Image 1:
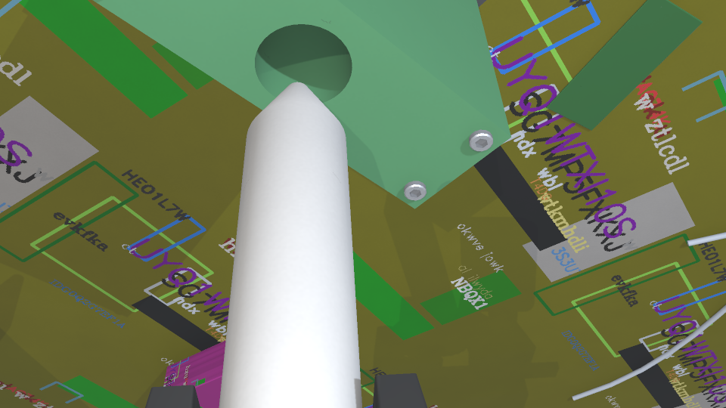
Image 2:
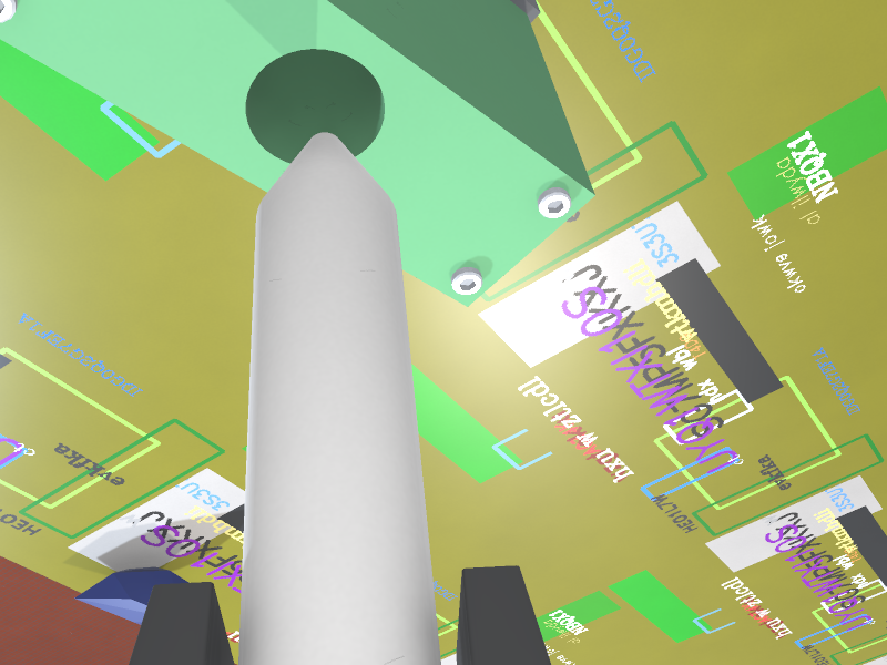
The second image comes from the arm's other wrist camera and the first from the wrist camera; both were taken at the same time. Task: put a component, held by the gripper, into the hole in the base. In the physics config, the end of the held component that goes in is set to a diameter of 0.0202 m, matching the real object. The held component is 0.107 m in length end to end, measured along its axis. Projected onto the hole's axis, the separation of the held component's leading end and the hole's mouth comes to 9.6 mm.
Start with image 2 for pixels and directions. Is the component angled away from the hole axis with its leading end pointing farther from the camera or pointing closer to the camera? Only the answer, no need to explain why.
closer
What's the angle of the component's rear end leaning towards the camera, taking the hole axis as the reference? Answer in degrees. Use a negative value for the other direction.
-3
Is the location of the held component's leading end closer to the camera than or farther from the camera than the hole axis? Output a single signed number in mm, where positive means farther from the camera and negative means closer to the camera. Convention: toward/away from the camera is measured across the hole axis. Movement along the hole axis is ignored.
0.0
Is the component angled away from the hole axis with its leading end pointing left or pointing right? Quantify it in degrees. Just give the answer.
right, 2 deg
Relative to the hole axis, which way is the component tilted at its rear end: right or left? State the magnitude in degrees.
left, 2 deg
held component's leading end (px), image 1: (297, 91)
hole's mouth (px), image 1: (303, 66)
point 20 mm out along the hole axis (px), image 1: (300, 121)
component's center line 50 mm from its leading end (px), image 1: (294, 257)
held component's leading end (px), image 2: (324, 145)
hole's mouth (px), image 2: (315, 111)
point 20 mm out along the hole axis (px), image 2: (321, 186)
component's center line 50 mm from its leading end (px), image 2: (332, 397)
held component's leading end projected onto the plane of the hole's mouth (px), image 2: (322, 111)
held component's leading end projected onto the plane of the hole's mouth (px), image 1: (299, 66)
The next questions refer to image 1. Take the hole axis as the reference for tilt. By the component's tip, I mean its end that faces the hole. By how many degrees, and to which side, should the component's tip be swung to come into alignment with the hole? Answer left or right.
2 degrees, right
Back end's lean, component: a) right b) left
a
